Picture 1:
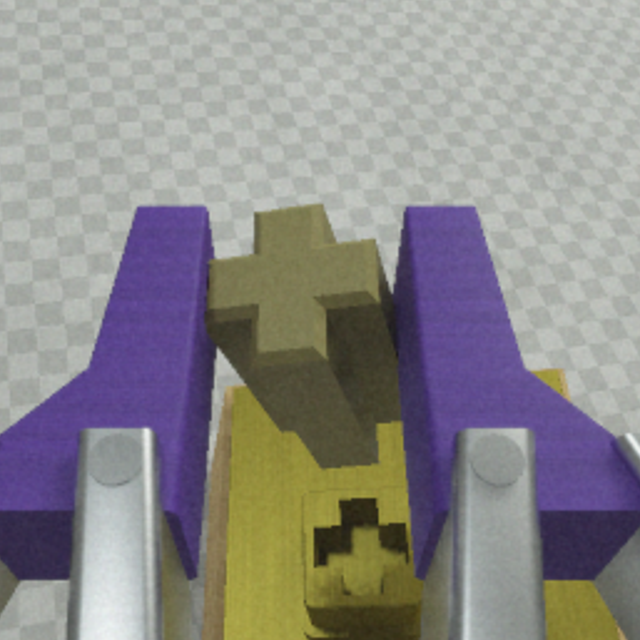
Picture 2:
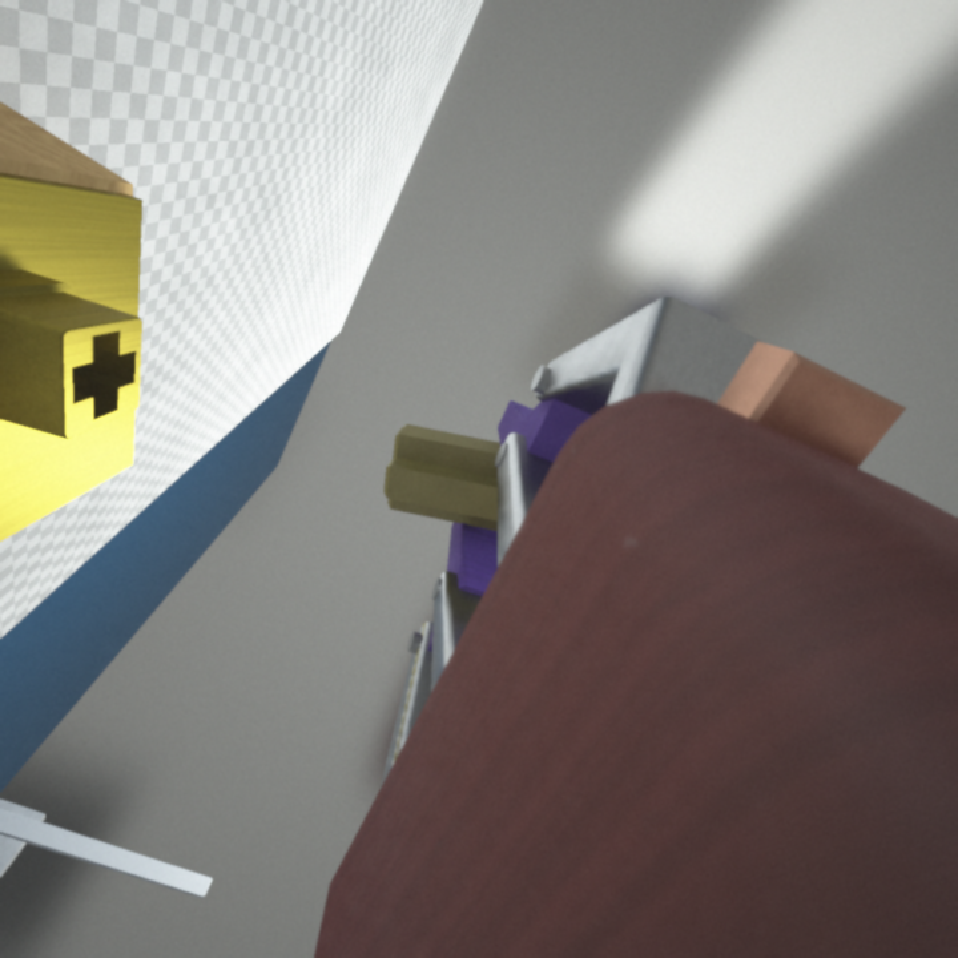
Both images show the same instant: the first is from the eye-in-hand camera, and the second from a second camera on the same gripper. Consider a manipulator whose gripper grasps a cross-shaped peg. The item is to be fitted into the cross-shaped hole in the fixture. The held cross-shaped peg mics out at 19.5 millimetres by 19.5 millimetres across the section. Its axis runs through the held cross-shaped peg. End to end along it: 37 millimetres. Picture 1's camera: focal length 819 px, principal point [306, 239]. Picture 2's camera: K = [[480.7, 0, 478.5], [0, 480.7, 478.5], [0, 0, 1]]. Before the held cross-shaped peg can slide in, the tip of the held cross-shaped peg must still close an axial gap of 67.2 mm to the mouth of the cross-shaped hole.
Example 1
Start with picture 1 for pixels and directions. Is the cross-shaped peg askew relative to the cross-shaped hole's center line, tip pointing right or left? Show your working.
Tip at [348, 402]
30 mm back along its center line: [301, 306]
If it were straight, that would be at [339, 286]
The difference has a component of 39.4 px left
At about 8.71 px/mm, that's 39.4 / 8.71 = 4.5 mm
Its rear end leans asin(4.5 / 30) = 9° that way, so its tip points right
Answer: Right
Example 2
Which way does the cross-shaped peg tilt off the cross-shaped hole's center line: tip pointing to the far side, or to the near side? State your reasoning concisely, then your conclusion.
If it were straight, the cross-shaped peg would be seen about 26° from end-on
It's seen about 23° from end-on
Its rear end leans 26 - 23 = 3° to the near side, so its tip points to the far side
Answer: Far side
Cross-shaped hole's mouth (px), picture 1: [360, 544]
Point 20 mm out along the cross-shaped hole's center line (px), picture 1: [357, 512]
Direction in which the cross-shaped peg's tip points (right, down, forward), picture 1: [0.22, 0.53, 0.82]
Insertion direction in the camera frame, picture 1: [0.08, 0.60, 0.79]
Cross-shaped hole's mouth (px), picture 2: [106, 375]
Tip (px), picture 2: [394, 465]
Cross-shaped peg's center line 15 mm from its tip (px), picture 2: [454, 478]
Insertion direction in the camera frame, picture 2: [-0.95, -0.30, -0.12]
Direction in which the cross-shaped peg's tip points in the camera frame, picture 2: [-0.98, -0.20, 0.01]
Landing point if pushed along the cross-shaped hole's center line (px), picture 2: [106, 375]
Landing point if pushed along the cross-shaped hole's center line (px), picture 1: [360, 545]
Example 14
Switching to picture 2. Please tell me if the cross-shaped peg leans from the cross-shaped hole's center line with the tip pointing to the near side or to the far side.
Far side
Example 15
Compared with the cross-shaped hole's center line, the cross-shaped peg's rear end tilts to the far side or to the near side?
Near side
